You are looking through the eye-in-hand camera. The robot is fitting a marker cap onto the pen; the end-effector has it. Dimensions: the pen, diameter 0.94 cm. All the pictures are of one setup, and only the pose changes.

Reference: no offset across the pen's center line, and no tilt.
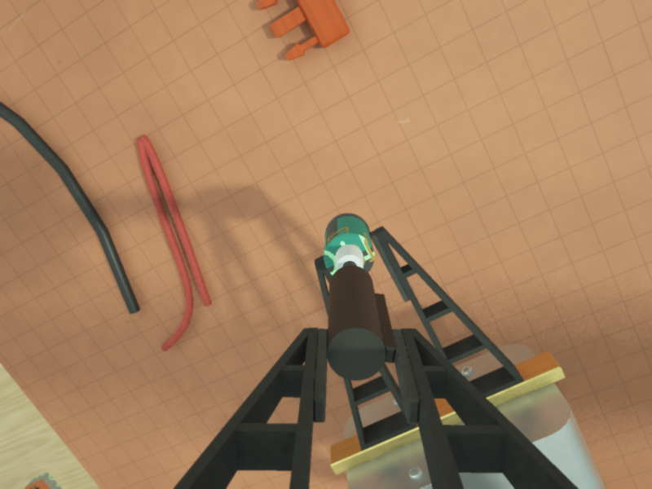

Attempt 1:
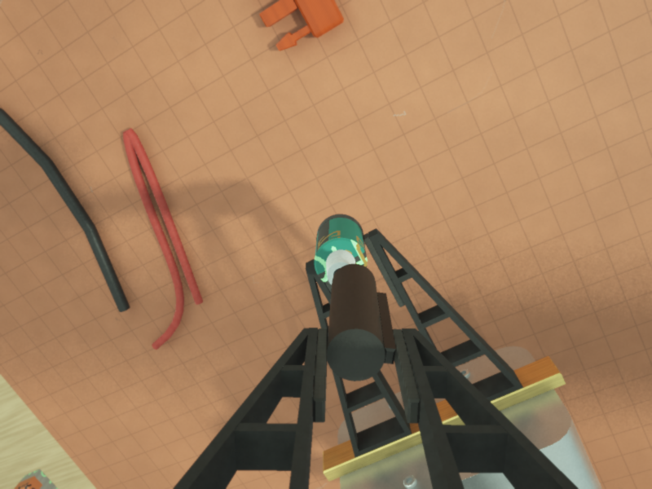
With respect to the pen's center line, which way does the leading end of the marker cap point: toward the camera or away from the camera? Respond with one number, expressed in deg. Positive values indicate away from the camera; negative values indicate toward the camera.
1
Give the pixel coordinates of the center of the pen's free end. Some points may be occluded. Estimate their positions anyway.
[341, 283]

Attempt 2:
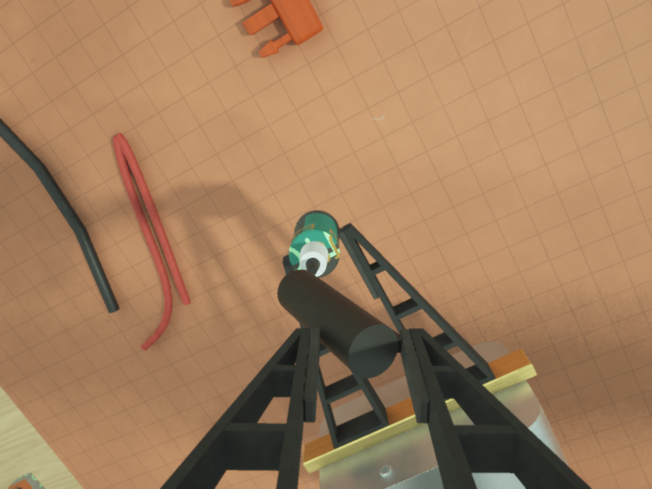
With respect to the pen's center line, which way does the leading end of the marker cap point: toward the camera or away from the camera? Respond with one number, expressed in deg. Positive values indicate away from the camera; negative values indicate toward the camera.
5
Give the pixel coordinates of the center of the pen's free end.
[312, 271]
